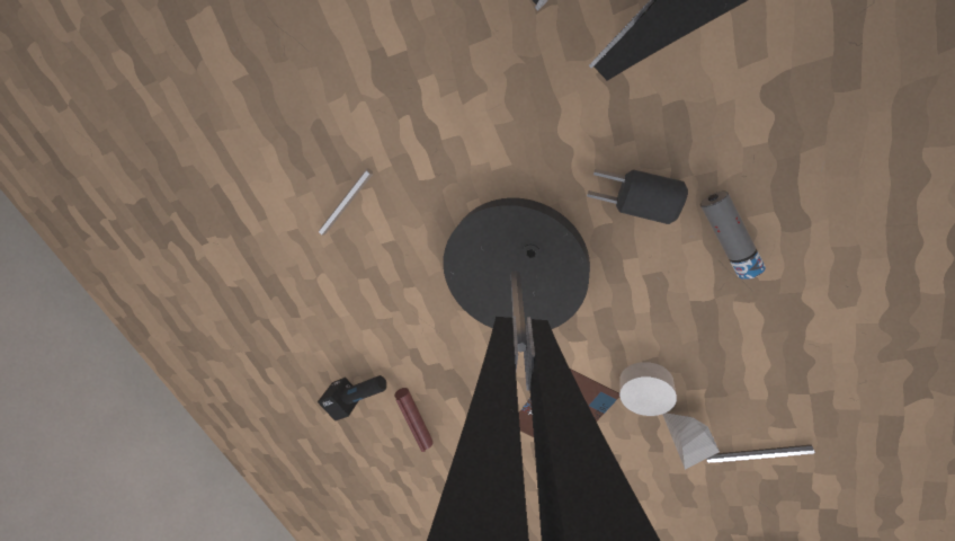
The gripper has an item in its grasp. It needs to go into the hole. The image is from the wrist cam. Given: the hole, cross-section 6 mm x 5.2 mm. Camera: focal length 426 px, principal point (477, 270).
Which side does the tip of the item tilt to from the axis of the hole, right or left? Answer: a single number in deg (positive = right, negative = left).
-11

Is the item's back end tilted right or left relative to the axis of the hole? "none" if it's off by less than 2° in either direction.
right

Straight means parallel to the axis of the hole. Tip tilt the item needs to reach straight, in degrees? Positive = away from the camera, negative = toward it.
-7°

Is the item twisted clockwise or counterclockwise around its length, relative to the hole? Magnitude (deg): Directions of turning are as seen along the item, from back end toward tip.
Hard to tell from this view: probably between 22° clockwise and 11° counterclockwise. I'd look again from closer, or from another side.

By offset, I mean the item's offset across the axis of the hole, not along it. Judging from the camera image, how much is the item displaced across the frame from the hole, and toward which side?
4.4 mm toward the left
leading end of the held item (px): (515, 274)
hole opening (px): (530, 253)
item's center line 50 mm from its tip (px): (519, 324)
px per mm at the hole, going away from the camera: 1.4
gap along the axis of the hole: 30.6 mm
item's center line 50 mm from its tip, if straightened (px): (494, 328)
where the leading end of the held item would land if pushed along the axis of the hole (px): (524, 249)
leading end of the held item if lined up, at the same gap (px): (522, 278)
